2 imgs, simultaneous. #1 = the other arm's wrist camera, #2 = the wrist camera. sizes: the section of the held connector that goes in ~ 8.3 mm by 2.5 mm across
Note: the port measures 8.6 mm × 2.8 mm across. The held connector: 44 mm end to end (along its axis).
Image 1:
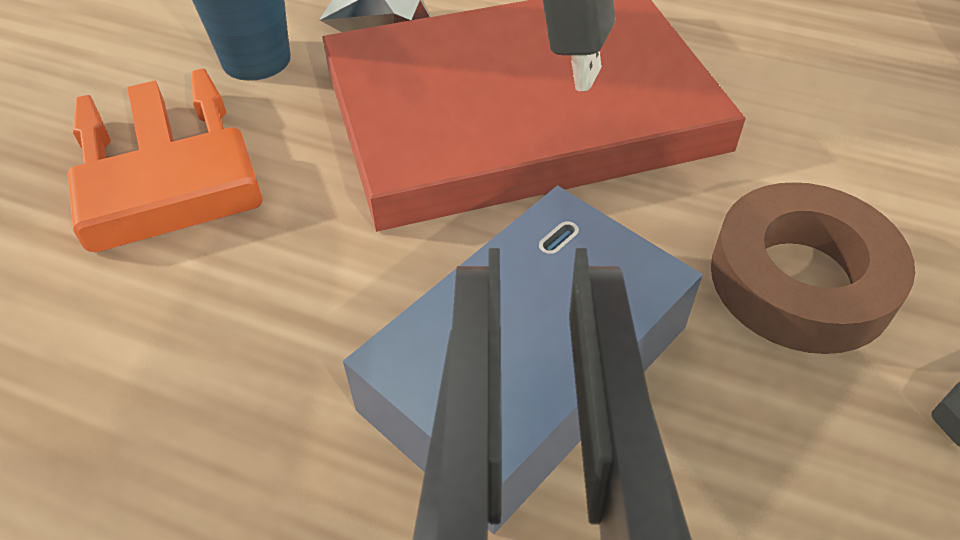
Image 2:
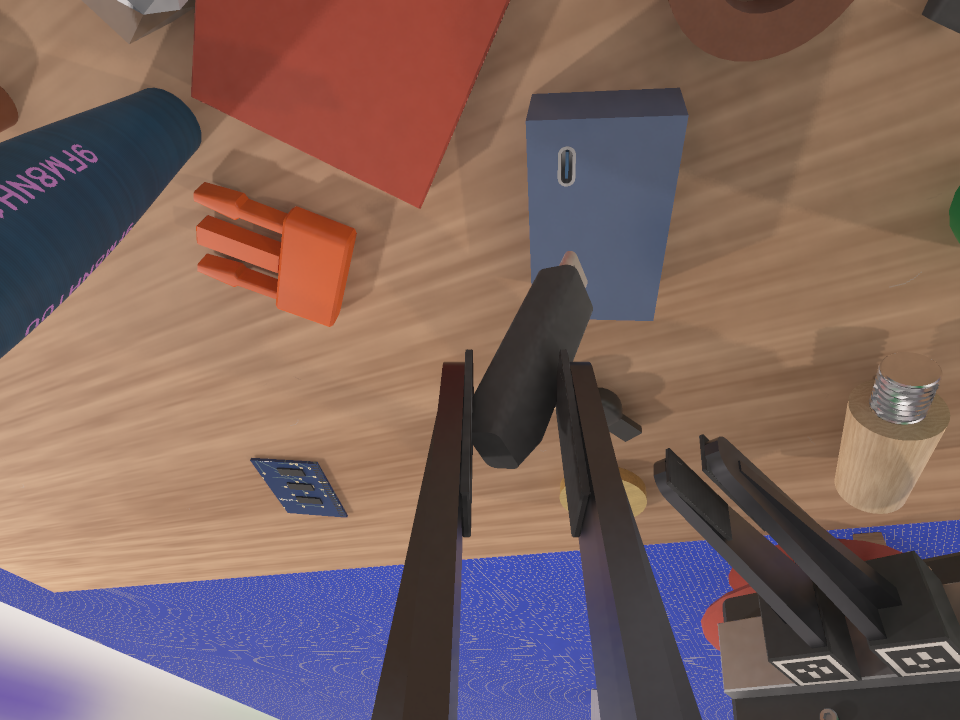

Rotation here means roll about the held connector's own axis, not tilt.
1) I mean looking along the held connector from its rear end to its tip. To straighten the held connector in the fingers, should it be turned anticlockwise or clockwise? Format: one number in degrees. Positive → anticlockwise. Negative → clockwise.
-28

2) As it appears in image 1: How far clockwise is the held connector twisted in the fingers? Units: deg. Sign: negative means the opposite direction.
-28

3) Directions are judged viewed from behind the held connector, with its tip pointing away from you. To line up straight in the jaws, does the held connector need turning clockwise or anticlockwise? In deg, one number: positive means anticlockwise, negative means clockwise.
-28

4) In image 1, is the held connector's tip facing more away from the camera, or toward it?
away

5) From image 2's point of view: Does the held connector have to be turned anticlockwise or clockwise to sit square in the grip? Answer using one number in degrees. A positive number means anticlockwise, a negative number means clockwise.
-28
